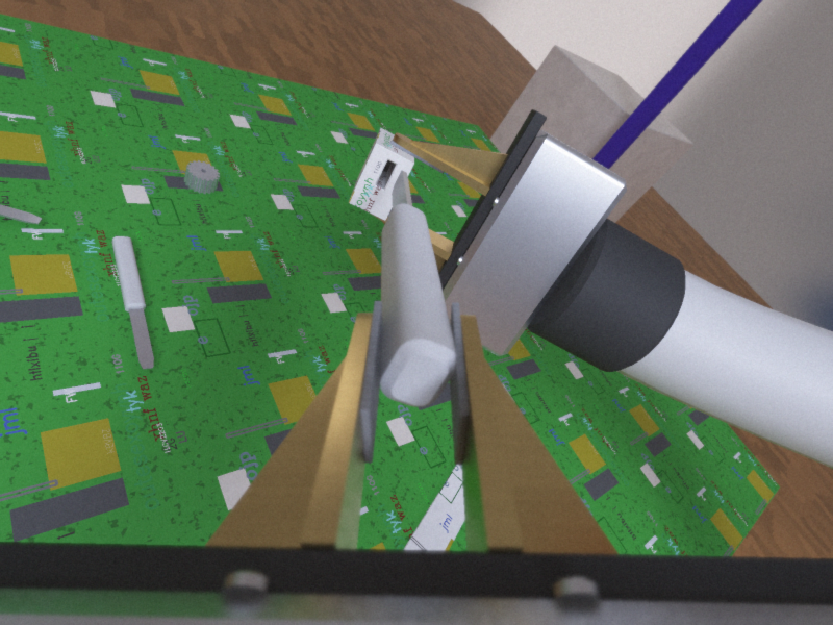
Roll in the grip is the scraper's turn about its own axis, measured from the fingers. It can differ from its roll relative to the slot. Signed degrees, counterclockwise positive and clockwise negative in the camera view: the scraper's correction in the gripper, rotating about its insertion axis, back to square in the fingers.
26°
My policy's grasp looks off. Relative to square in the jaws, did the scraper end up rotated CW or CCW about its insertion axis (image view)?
CW
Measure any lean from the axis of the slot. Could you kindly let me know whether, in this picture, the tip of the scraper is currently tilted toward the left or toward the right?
The tip is tilted toward the left.
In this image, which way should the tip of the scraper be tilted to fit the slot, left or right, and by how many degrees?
Right, 2 degrees
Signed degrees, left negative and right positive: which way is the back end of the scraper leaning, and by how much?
+2°
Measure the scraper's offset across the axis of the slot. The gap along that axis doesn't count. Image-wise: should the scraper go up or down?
Down
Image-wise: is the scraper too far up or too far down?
Too far up
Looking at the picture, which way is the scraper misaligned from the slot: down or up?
Up
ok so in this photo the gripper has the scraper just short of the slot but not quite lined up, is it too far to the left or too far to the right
too far to the right
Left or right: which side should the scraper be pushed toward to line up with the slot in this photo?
left
